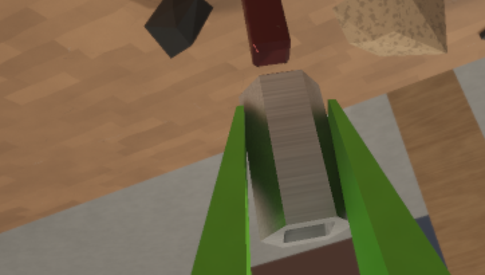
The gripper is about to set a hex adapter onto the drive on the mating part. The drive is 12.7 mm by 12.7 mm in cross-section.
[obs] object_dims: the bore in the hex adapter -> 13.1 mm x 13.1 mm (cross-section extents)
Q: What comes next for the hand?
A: It's lined up and straight, so guide it straight on.
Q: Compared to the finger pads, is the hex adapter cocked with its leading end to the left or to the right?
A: Left
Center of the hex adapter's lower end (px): (278, 89)
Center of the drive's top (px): (272, 57)
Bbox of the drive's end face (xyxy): [256, 46, 288, 68]
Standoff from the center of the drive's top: 1.19 cm
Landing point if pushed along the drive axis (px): (272, 58)
